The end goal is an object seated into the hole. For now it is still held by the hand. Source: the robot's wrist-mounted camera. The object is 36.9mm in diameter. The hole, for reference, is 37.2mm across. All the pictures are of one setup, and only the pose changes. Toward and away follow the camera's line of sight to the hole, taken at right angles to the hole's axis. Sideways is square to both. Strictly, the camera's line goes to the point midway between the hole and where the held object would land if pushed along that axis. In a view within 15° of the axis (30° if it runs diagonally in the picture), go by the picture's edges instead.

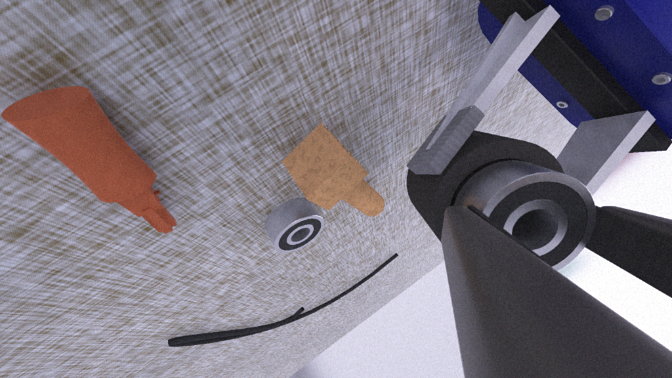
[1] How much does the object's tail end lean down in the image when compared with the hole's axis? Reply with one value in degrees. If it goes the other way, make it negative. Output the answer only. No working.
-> 0

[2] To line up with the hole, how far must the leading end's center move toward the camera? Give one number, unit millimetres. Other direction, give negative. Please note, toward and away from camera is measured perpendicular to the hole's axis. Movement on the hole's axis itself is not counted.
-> 0.0

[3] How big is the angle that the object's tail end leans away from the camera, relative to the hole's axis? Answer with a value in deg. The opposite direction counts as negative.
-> 0

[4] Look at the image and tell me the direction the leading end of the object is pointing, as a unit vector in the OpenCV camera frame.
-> [0.00, -0.31, 0.95]

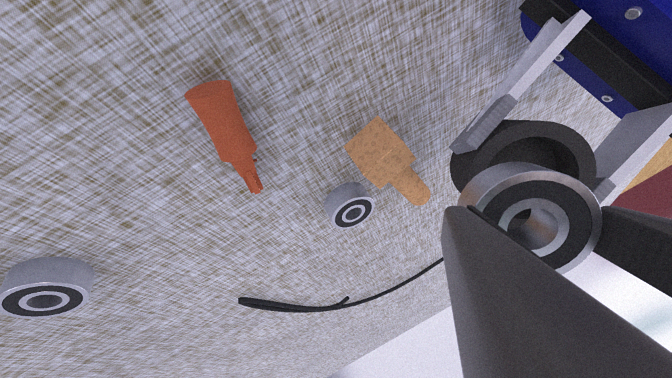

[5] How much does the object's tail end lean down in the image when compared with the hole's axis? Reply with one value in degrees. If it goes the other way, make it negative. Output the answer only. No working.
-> 0

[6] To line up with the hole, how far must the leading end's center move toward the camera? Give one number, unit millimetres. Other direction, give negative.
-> -11.3

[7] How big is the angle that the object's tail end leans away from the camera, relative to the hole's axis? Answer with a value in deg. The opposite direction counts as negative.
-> 0

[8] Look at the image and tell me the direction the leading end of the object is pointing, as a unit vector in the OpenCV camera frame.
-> [0.19, -0.26, 0.95]

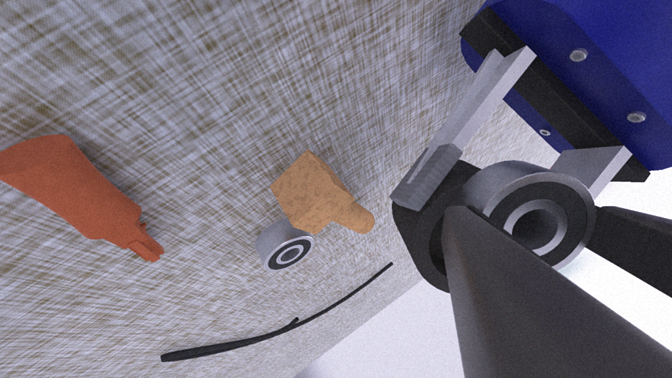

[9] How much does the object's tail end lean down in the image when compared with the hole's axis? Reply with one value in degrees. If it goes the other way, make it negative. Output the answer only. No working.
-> 0

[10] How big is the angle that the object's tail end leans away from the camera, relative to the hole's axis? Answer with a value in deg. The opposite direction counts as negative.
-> 0

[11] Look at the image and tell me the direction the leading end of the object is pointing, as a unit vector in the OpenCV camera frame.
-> [0.00, -0.31, 0.95]

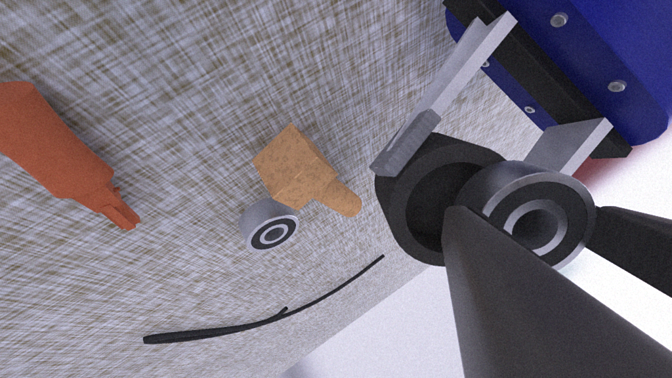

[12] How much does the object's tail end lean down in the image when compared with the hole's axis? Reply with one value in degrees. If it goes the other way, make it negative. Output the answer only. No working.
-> 0

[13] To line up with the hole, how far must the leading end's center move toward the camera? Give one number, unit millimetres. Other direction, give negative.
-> 12.5

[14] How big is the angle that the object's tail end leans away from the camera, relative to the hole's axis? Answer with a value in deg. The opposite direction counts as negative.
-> 0

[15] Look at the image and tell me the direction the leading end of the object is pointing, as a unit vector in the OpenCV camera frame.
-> [0.00, -0.31, 0.95]

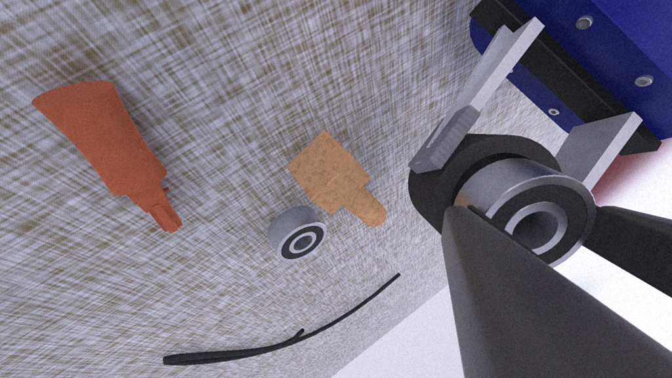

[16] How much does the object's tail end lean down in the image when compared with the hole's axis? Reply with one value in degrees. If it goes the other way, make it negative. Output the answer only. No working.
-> 9

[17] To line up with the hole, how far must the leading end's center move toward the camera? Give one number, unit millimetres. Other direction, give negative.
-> -1.8

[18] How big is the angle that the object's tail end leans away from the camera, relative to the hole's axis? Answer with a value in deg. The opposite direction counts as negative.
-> 6

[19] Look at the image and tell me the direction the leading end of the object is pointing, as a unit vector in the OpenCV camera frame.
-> [-0.04, -0.40, 0.92]

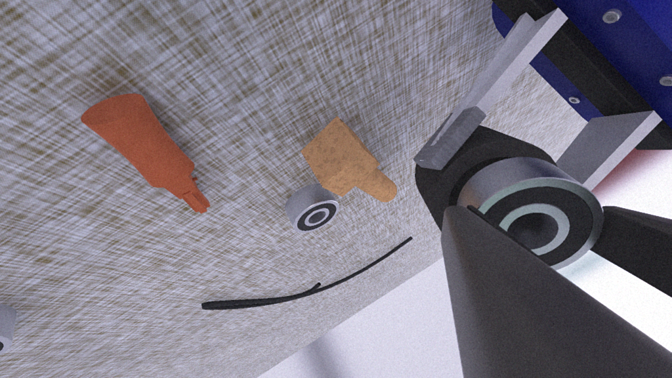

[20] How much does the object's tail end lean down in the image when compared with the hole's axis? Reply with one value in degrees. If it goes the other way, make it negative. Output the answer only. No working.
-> 7

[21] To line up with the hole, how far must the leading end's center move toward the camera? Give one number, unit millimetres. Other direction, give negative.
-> -3.3

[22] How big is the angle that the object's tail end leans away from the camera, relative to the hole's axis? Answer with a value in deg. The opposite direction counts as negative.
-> -1

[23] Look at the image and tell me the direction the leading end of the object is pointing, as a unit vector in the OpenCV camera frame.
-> [0.17, -0.45, 0.88]

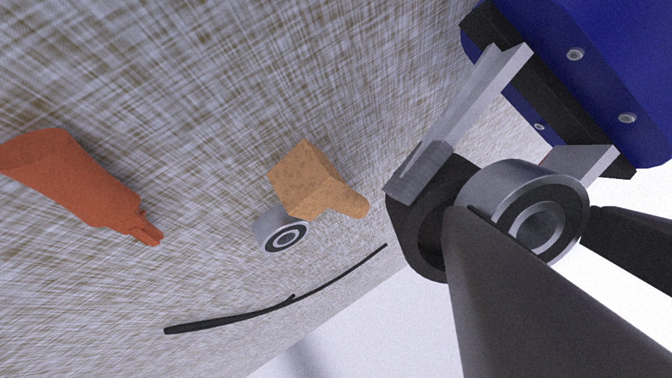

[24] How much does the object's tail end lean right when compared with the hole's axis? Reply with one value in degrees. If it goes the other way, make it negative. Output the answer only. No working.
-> 7

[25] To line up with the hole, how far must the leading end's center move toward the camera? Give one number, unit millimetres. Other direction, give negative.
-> -4.4

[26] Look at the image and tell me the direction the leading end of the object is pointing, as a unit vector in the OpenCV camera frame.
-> [-0.17, -0.38, 0.91]

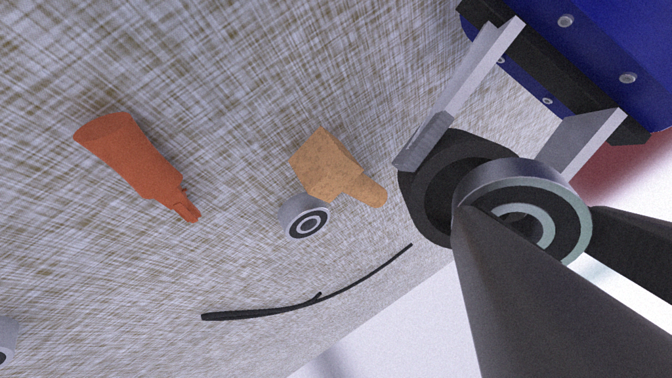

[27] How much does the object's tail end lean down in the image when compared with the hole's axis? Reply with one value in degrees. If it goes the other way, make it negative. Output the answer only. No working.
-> 16

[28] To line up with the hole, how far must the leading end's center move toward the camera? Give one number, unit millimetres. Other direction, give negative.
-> 2.4

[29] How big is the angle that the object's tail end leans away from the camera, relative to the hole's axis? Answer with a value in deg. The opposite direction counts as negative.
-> -9

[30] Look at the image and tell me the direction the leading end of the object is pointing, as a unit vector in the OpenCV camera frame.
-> [0.37, -0.43, 0.83]
